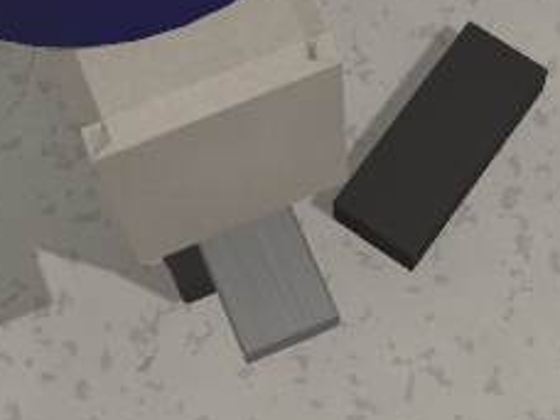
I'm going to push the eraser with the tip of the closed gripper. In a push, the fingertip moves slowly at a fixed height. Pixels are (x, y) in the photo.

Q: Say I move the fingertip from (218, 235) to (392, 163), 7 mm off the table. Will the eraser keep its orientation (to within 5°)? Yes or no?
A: No
